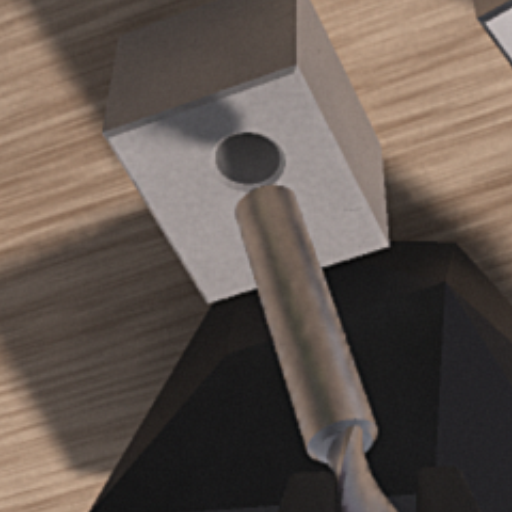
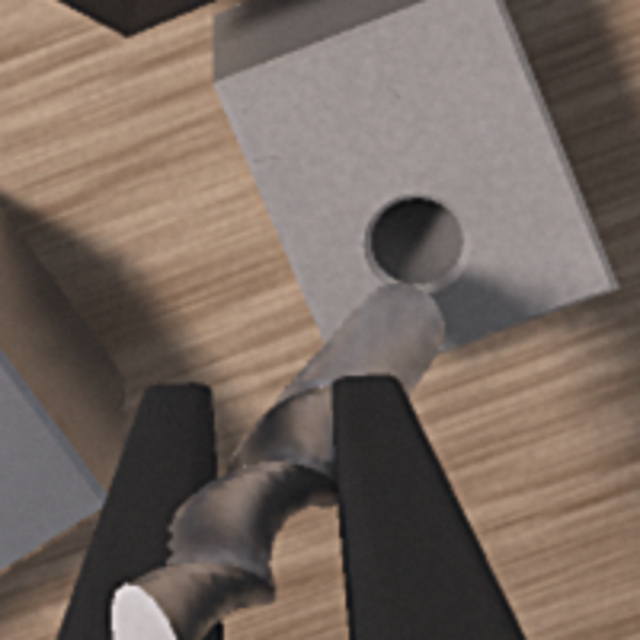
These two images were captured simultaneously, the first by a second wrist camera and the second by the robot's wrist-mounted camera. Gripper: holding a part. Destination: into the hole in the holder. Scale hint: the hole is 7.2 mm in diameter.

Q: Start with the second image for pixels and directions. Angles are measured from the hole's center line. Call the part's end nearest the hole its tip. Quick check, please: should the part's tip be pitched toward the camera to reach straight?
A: Yes

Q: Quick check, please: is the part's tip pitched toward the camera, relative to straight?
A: No

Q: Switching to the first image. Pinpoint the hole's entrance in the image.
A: [247, 161]

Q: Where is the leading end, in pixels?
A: [264, 202]

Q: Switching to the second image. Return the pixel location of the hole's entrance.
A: [417, 244]

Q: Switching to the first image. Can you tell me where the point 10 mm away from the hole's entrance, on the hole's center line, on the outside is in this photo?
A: [245, 220]

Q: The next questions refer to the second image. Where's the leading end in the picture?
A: [401, 325]

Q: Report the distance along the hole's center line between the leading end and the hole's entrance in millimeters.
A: 10.1 mm

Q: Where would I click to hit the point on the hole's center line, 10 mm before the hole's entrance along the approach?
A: [429, 294]

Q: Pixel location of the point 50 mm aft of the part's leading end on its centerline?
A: [237, 540]

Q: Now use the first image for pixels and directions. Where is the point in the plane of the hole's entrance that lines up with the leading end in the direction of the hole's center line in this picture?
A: [265, 143]

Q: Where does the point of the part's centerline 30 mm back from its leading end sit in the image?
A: [344, 447]

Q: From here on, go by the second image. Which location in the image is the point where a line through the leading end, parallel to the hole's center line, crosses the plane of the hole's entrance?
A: [390, 273]

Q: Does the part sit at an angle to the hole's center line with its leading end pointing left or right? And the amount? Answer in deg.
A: Right, 12°

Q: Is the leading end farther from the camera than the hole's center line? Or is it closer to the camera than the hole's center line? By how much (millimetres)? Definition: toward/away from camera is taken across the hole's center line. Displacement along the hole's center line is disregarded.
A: Farther, 1.9 mm

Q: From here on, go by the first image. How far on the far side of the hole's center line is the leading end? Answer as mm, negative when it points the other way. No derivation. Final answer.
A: -2.6

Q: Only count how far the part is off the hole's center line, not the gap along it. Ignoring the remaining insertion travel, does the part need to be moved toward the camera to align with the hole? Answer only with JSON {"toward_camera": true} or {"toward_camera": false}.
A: {"toward_camera": false}

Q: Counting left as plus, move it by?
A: 1.9 mm

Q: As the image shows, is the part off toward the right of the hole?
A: Yes
